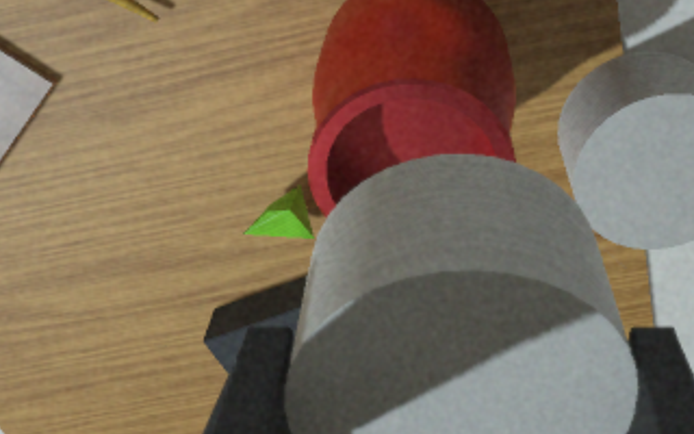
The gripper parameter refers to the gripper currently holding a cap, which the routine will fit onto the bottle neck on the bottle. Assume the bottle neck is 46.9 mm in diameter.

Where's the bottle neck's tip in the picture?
(412, 176)
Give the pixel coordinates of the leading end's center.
(456, 276)
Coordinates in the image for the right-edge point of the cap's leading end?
(597, 274)
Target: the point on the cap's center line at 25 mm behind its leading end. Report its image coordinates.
(461, 384)
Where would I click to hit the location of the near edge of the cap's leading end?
(457, 152)
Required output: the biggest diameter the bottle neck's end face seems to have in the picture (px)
201 px
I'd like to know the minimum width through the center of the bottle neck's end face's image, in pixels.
171 px
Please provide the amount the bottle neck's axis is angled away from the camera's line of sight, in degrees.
31.4°
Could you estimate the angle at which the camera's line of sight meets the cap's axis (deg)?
39.5°
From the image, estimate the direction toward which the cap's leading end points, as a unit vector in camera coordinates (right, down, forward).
[-0.04, -0.51, 0.86]
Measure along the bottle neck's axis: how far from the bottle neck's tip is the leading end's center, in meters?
0.0406 m
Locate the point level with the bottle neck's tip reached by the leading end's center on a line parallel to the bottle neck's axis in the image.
(450, 160)
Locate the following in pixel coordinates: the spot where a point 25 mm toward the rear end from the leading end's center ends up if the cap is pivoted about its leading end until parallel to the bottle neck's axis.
(461, 382)
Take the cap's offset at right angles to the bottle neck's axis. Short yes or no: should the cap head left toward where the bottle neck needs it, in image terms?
Yes
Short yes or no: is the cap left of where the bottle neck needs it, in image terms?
No
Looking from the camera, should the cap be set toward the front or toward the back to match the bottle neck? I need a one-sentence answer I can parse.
It should be set toward the back.
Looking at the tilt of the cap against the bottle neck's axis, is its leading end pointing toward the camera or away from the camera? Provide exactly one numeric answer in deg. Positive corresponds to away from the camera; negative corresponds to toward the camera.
-0.7
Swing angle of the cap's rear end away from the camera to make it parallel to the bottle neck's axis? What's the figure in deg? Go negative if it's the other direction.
-0.7
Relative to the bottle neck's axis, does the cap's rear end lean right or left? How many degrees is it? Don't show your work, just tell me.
Right, 0.1°
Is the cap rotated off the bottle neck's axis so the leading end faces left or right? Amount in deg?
Left, 0.1°
